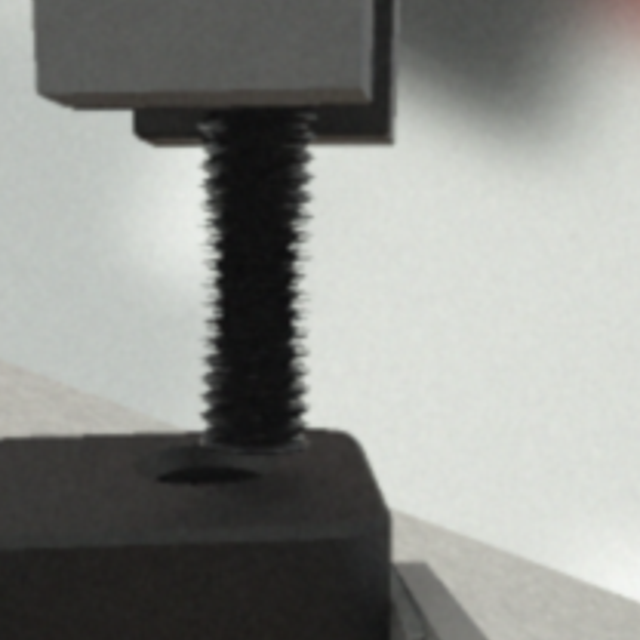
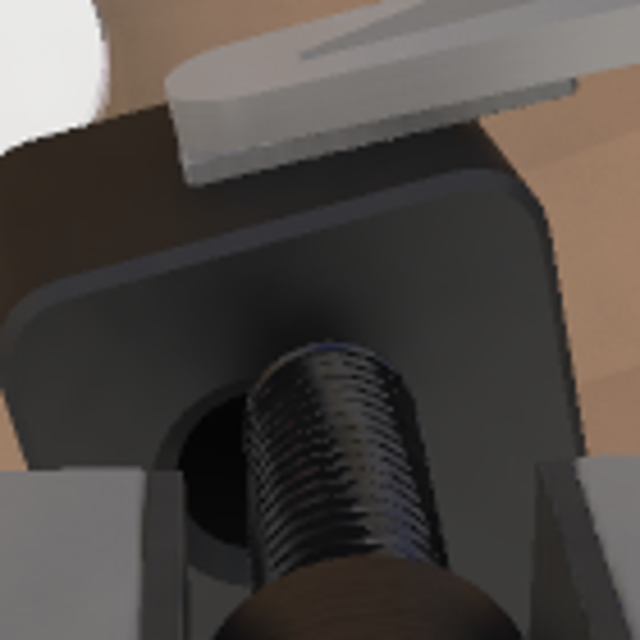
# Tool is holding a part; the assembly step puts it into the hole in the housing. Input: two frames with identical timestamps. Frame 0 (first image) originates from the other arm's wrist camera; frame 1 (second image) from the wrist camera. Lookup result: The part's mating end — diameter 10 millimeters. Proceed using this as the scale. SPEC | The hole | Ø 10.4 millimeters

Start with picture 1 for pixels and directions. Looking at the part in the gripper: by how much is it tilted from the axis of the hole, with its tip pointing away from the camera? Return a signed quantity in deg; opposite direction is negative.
-7
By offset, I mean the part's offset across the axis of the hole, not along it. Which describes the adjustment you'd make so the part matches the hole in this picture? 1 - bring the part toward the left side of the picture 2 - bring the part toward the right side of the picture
1
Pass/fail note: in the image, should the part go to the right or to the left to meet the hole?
To the left
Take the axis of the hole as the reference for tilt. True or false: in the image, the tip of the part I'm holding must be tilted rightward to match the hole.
True
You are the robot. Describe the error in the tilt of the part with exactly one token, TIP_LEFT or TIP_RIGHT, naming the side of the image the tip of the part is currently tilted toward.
TIP_LEFT
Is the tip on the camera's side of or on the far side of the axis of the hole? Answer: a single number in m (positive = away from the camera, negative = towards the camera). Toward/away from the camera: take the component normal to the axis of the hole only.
-0.0043
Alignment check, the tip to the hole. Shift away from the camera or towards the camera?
Away
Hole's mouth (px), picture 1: (207, 463)
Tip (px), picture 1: (254, 447)
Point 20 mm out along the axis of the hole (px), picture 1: (197, 239)
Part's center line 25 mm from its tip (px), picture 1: (256, 149)
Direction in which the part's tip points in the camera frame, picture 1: [-0.01, 0.98, 0.22]
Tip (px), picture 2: (329, 418)
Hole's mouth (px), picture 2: (268, 484)
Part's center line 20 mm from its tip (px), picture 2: (351, 589)
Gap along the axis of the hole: 0.0025 m
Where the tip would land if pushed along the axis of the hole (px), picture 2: (322, 399)
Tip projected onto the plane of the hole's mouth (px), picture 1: (255, 475)
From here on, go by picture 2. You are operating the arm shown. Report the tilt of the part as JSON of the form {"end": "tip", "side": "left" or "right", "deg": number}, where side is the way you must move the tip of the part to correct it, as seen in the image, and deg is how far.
{"end": "tip", "side": "left", "deg": 7}
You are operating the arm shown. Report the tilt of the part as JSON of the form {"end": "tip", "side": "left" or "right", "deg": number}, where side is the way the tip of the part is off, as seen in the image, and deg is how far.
{"end": "tip", "side": "right", "deg": 7}
